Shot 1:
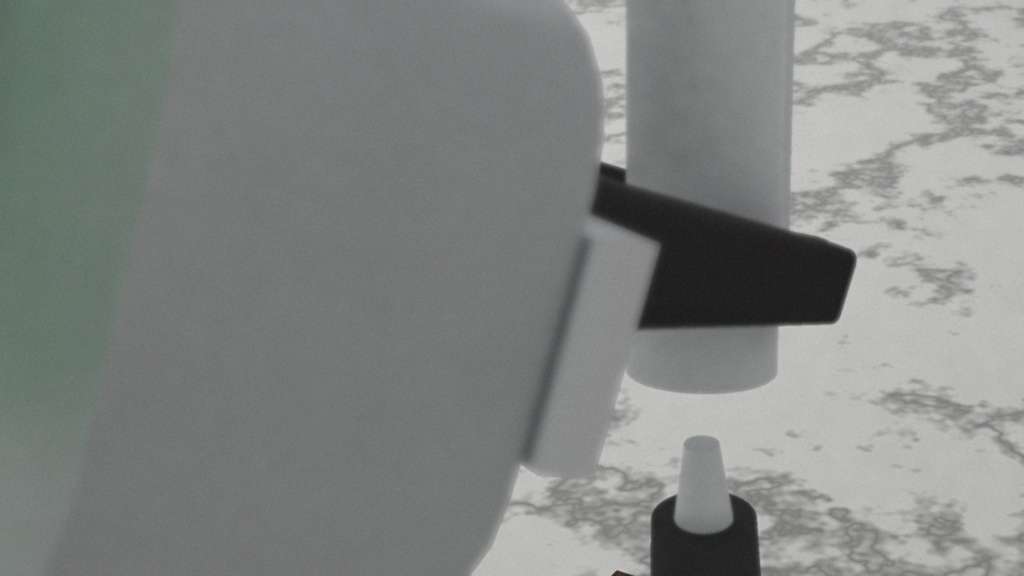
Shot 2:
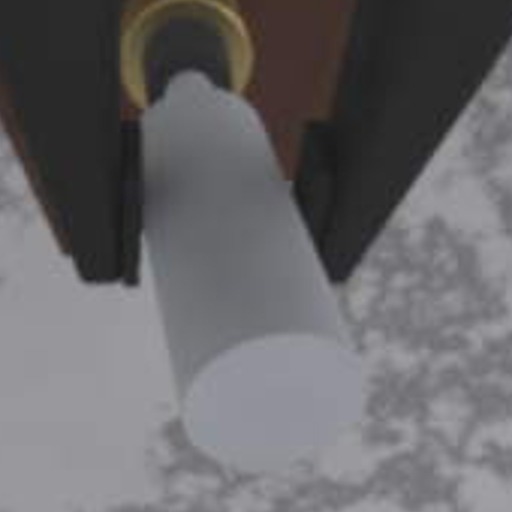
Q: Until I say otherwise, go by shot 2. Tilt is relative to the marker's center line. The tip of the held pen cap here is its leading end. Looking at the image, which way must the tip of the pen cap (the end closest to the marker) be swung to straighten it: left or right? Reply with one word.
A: right

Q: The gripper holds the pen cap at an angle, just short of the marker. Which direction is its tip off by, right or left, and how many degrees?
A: Left, 5 degrees

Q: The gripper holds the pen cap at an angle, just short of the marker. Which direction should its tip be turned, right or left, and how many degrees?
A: Right, 5 degrees

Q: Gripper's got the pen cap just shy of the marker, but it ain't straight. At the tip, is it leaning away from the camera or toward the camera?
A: Toward

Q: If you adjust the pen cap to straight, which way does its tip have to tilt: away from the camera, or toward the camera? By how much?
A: Away from the camera, 9 degrees

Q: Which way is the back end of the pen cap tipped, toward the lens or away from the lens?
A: Away from the lens
